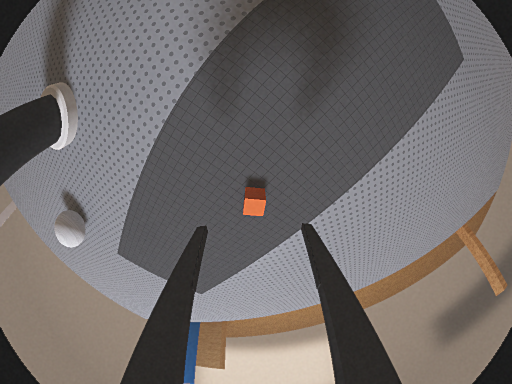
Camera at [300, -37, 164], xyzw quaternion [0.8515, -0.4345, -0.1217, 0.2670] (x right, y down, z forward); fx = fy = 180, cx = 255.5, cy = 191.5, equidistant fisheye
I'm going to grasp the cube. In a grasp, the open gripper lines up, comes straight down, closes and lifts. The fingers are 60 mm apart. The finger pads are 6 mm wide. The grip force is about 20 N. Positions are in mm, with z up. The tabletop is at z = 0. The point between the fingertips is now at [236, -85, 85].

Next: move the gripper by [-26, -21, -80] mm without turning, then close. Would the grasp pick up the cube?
Yes

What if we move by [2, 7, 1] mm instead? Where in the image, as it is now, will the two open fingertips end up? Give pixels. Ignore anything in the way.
[199, 222] and [297, 220]

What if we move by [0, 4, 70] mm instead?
[177, 340] and [324, 338]

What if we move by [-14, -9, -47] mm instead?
[218, 203] and [285, 202]

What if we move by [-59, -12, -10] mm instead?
[194, 261] and [260, 262]
